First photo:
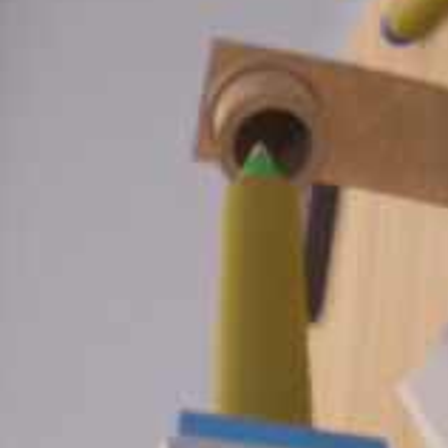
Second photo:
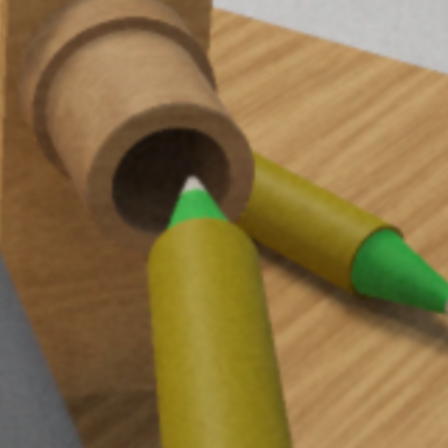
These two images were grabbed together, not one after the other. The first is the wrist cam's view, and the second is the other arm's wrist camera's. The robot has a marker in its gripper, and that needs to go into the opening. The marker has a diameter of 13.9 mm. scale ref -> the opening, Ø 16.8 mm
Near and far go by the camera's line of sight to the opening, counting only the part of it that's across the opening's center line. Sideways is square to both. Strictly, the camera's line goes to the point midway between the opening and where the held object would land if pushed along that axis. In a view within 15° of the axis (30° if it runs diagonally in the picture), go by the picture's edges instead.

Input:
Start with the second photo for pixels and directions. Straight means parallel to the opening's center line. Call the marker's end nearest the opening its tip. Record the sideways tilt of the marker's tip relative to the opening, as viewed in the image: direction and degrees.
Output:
Right, 11°

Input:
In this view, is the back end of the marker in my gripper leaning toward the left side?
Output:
Yes

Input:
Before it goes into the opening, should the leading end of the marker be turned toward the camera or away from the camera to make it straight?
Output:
toward

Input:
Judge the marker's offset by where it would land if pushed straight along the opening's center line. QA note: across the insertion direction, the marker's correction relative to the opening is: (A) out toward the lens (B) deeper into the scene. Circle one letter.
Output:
B

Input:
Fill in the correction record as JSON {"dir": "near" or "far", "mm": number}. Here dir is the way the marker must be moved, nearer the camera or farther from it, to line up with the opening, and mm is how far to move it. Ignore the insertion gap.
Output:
{"dir": "far", "mm": 2}

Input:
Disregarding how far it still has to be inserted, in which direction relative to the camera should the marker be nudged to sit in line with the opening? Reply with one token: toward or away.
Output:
away

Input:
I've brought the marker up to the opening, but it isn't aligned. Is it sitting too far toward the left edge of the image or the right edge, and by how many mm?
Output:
The right edge, 2 mm
